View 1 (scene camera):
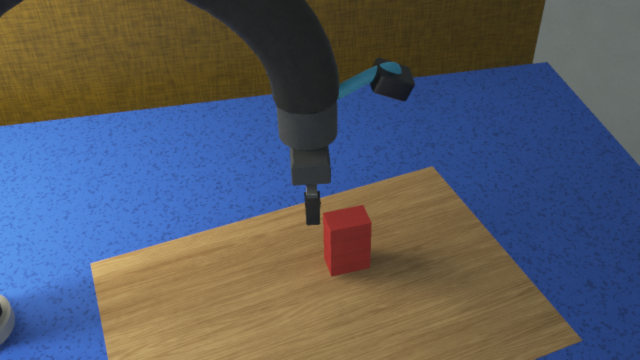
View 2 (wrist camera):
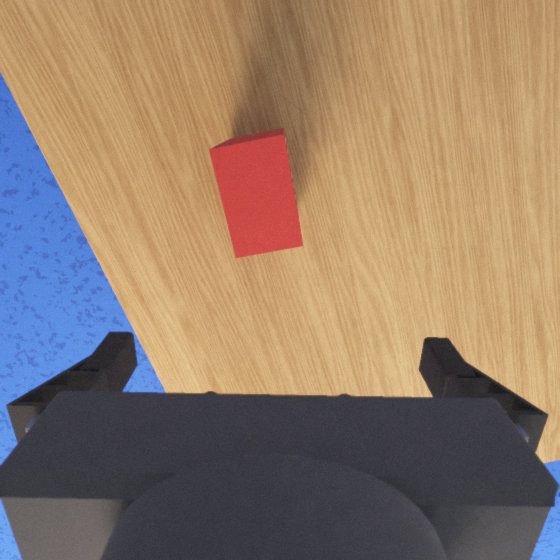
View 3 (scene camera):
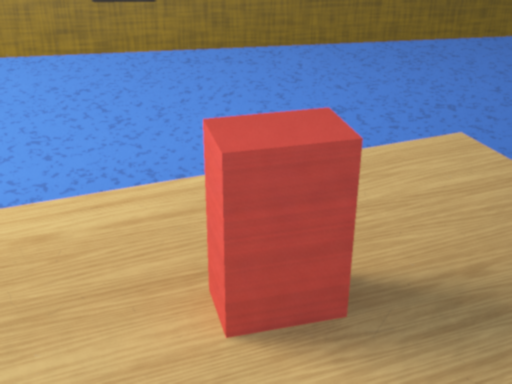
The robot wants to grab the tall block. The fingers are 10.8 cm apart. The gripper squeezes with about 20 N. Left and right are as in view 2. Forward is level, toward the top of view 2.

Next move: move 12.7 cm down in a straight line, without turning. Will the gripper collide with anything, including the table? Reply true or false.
true
